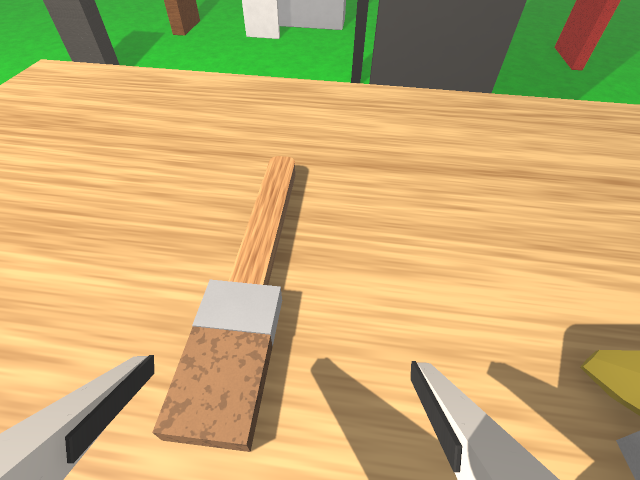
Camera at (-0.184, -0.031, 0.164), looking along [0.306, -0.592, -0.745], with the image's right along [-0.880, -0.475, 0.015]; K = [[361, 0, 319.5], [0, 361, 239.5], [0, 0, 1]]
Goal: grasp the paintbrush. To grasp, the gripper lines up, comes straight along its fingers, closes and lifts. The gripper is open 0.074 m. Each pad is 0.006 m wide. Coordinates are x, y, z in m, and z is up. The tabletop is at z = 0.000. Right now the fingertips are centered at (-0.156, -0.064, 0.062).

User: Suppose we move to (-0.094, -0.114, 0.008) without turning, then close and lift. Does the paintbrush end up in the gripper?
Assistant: Yes.

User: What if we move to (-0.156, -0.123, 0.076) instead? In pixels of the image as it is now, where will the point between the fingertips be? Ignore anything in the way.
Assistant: (369, 207)

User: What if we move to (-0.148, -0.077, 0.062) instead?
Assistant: (281, 318)

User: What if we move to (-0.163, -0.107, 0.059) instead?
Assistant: (363, 276)

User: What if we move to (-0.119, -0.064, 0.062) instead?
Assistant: (184, 312)
